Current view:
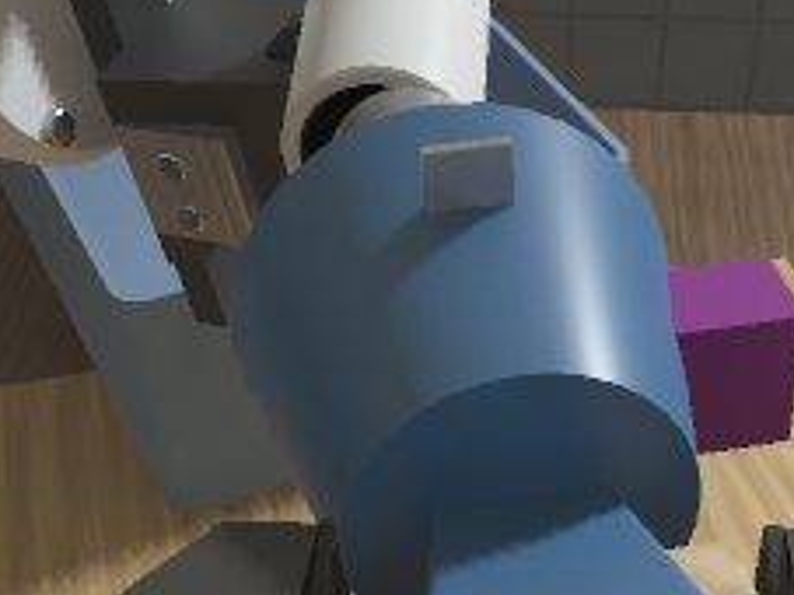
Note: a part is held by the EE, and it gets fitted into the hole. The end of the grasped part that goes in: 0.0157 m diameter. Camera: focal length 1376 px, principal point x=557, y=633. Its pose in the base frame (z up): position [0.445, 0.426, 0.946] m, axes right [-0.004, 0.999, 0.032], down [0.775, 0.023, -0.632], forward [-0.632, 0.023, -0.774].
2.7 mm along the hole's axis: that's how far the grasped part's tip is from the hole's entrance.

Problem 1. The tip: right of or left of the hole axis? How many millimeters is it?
Right, 2.4 mm
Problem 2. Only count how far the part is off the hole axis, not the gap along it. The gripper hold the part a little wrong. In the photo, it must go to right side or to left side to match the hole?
Left side
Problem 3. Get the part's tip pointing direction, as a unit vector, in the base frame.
[-0.97, -0.23, -0.09]
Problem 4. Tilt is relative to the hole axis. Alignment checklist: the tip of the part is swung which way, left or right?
left
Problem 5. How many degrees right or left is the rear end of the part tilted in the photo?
11° right.
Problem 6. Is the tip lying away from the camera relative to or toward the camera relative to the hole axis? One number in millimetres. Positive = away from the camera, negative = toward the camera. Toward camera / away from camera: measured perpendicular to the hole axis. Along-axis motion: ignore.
-2.2
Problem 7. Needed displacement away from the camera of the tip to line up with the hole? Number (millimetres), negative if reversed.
+2.2
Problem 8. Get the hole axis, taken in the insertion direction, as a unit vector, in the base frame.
[-1.00, 0.00, 0.09]
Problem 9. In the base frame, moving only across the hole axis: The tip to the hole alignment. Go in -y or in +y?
-y
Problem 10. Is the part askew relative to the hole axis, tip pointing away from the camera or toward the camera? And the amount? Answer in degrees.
Away, 13 degrees
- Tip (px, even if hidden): x=405, y=160
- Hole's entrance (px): x=381, y=157
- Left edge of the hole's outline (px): x=304, y=144
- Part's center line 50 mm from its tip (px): x=502, y=462
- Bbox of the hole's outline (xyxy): [304, 89, 457, 219]
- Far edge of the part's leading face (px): x=399, y=227
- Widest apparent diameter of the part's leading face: 146 px
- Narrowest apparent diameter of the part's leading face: 138 px
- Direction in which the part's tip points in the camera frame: [-0.22, -0.70, 0.68]
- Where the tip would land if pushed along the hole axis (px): x=406, y=143
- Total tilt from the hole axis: 17 degrees
